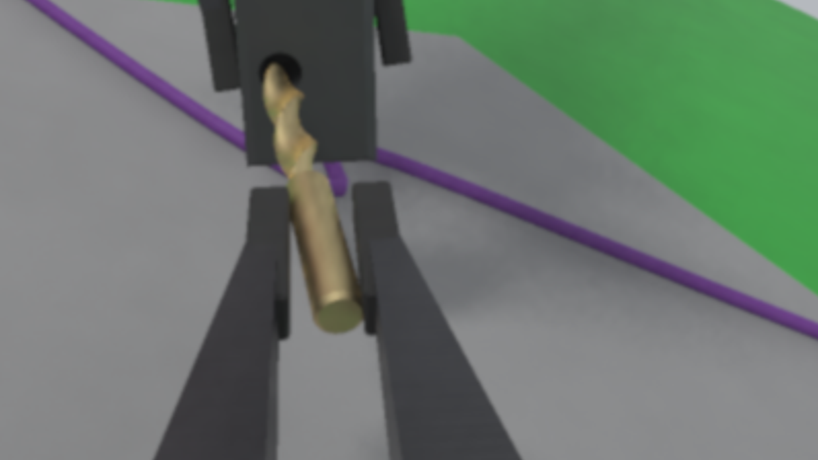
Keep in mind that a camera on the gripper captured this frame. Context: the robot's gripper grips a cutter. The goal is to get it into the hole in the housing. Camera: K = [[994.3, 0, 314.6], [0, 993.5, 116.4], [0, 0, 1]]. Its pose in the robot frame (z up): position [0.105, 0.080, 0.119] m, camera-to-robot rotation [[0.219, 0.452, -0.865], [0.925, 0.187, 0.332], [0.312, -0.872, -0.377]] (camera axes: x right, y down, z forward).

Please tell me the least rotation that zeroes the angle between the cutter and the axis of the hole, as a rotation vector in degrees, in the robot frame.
[-1, -3, -9]

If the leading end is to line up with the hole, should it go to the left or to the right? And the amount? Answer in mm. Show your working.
Leading end at [278, 79], hole at [280, 73]
Gap along the axis ≈ 4.0 mm
Pushed straight in, it lands at [279, 72]
Its miss has a component of 1.0 px to the left
Scale that way ≈ 5.24 px/mm
Offset = 1.0 / 5.24 = 0.2 mm
Answer: Right, 0.2 mm

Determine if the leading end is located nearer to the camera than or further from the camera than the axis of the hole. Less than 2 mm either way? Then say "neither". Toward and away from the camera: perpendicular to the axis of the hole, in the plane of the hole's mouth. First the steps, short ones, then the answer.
Leading end at [278, 79], hole at [280, 73]
Gap along the axis ≈ 4.0 mm
Pushed straight in, it lands at [279, 72]
Its miss has a component of 0.8 px nearer to the camera
Scale that way ≈ 4.9 px/mm
Offset = 0.8 / 4.9 = 0.2 mm
Answer: neither

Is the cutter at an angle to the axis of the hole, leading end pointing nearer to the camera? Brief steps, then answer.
If it were straight, the cutter would be seen about 21° from end-on
It's seen about 27° from end-on
Its rear end leans 27 - 21 = 6° further from the camera, so its leading end points nearer to the camera
Answer: Yes

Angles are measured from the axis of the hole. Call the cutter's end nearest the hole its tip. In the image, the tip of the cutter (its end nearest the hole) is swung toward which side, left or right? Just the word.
left

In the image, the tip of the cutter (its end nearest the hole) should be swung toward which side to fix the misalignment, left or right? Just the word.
right

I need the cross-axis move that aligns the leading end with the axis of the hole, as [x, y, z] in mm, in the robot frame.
[0.0, 0.2, -0.1]

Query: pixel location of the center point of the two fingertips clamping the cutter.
[321, 203]

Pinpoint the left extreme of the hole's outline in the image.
[258, 72]

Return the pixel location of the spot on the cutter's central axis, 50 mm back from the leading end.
[318, 232]

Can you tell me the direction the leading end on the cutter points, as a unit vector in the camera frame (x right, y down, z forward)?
[-0.15, -0.47, 0.87]

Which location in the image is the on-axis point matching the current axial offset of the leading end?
[280, 80]

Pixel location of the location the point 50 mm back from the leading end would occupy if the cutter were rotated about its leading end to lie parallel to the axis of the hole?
[273, 207]
